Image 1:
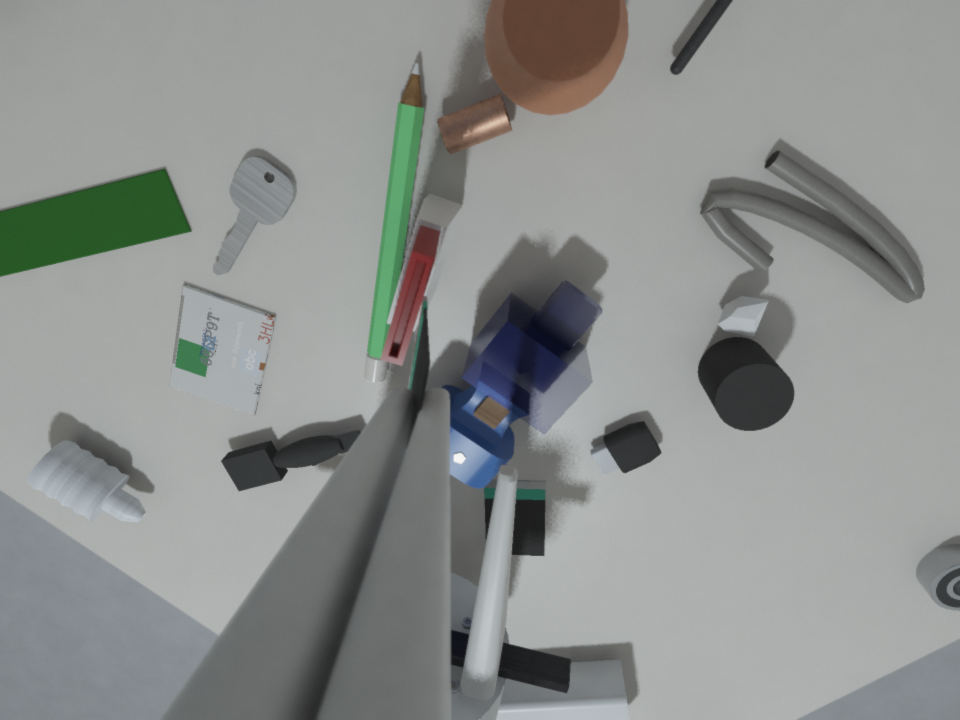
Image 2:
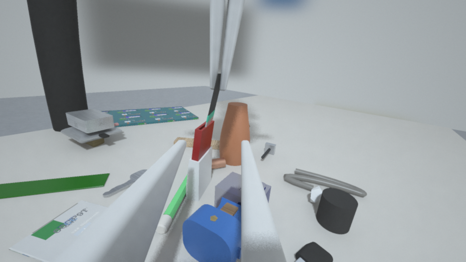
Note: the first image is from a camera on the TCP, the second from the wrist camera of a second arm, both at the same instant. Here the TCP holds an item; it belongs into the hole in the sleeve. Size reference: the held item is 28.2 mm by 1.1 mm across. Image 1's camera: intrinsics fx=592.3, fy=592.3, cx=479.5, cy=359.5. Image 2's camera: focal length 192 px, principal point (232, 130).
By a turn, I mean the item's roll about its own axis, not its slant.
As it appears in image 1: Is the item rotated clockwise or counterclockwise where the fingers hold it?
Clockwise
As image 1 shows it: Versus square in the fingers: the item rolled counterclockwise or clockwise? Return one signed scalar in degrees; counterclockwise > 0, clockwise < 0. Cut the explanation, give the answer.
-12
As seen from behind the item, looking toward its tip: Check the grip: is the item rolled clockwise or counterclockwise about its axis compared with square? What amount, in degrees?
12° clockwise
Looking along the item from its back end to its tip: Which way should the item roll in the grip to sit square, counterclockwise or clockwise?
Counterclockwise
